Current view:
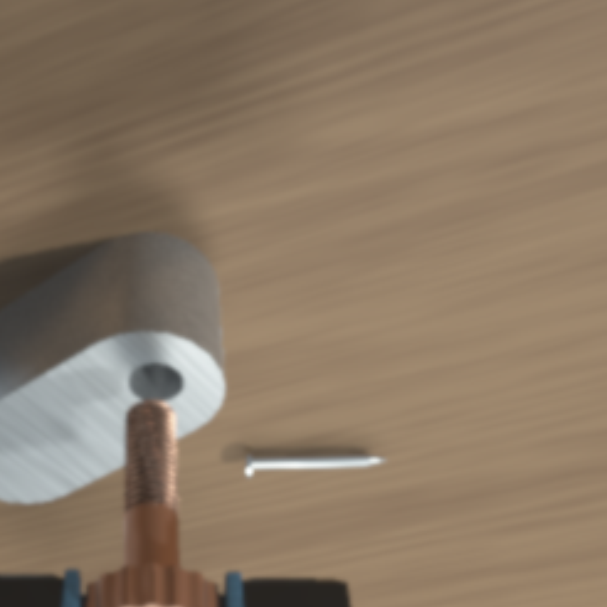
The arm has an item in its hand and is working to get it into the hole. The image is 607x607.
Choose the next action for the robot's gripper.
Move the item 0.9 mm right and 1.9 mm away from the camera. Then guide it straight in.
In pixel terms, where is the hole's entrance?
(156, 383)
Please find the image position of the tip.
(150, 415)
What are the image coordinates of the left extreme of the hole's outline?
(127, 382)
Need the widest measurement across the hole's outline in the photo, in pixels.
56
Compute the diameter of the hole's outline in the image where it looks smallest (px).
39
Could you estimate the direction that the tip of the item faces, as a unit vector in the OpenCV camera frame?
[0.01, -0.72, 0.69]
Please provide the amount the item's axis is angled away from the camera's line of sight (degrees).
48
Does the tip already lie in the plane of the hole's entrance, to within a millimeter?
no
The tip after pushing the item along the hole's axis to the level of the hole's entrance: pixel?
(150, 374)
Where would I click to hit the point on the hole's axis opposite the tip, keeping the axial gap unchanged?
(155, 423)
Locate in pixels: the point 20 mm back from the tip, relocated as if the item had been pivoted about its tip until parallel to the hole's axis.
(148, 519)
